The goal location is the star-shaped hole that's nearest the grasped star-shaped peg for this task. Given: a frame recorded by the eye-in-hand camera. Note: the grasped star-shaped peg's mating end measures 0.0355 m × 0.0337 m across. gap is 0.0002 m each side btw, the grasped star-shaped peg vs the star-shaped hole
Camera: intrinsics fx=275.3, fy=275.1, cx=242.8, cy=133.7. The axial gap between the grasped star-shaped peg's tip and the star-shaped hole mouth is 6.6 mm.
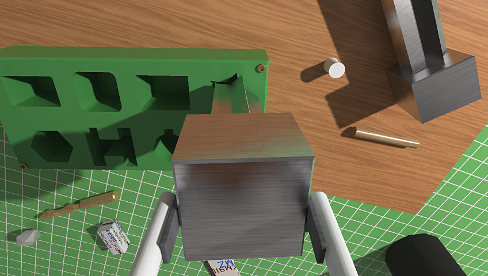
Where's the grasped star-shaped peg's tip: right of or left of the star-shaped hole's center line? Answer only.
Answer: right

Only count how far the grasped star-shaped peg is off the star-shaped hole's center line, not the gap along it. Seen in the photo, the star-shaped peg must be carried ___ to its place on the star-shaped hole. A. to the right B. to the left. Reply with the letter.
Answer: B

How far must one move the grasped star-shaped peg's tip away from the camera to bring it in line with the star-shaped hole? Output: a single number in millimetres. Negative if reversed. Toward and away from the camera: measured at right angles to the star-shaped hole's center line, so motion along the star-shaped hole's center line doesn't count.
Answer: 1.1

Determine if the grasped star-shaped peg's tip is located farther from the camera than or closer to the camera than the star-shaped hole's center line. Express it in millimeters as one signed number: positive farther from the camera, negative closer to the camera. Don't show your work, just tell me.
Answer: -1.1

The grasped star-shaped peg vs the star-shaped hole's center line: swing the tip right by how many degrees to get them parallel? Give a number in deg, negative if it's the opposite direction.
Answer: 2.8

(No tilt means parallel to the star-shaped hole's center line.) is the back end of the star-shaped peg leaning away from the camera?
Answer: no

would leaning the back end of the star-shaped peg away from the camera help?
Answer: yes

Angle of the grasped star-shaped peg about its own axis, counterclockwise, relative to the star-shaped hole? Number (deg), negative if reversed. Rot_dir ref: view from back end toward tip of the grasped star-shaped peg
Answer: 0.8
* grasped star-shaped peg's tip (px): [234, 96]
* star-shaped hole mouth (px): [229, 94]
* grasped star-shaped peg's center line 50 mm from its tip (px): [236, 121]
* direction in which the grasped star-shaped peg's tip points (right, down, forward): [-0.05, -0.44, 0.89]
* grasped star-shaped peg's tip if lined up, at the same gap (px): [228, 97]
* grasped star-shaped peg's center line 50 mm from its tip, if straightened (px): [232, 124]
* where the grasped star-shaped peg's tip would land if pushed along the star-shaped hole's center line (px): [234, 93]
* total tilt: 3.6°
